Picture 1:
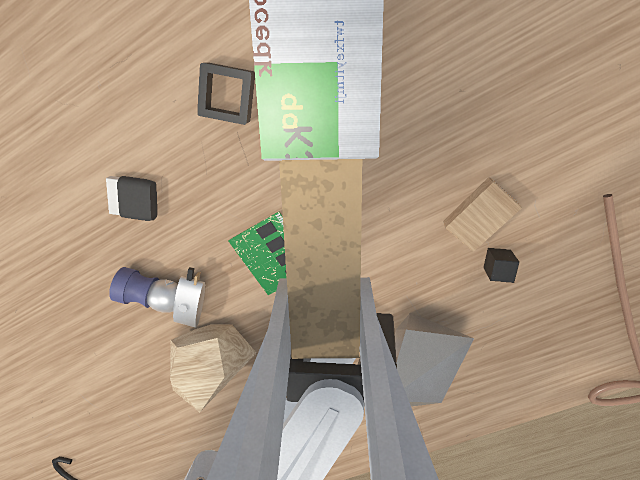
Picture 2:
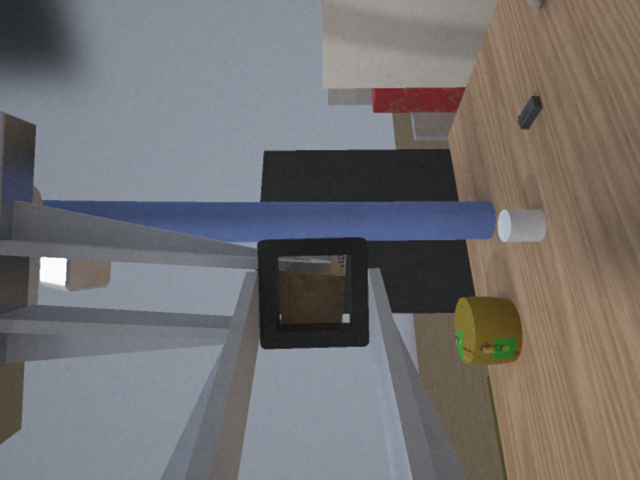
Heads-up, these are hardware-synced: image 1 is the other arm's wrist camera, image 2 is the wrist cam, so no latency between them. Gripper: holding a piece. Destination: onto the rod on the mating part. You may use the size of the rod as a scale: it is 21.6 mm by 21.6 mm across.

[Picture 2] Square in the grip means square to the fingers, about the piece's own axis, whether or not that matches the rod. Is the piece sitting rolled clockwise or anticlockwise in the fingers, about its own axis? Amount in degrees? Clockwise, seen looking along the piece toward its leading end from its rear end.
0°

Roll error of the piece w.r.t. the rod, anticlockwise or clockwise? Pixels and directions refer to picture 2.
Anticlockwise

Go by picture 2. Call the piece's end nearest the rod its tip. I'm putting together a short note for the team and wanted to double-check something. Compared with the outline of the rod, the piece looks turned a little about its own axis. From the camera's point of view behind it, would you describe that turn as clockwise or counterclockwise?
Counterclockwise

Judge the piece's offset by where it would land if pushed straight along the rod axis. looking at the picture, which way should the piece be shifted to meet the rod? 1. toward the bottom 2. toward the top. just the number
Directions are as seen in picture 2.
1

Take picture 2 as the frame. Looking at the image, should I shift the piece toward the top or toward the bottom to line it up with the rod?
Shift it toward the bottom of the image.

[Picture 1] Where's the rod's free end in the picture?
[325, 337]

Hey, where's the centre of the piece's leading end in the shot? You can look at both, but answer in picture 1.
[343, 339]

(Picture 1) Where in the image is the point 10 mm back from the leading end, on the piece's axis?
[343, 363]

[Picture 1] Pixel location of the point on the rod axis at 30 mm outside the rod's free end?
[327, 404]

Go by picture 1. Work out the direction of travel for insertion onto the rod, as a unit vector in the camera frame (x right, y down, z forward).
[-0.02, -0.91, -0.40]

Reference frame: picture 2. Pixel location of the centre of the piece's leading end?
[314, 288]

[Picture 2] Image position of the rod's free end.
[312, 304]

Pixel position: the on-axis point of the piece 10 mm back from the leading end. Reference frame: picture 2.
[313, 292]

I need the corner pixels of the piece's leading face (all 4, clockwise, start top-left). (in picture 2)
[262, 239], [363, 236], [365, 337], [265, 340]

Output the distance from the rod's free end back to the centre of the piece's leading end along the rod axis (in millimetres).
1.1

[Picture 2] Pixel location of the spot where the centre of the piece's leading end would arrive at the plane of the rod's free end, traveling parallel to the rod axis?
[314, 288]

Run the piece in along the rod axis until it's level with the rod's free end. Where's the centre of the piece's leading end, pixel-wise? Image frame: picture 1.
[343, 337]

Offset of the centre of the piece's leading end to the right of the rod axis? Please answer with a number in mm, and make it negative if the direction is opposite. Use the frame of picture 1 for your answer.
5.9

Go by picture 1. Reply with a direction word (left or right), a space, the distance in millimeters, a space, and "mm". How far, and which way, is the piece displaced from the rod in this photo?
right 5.9 mm
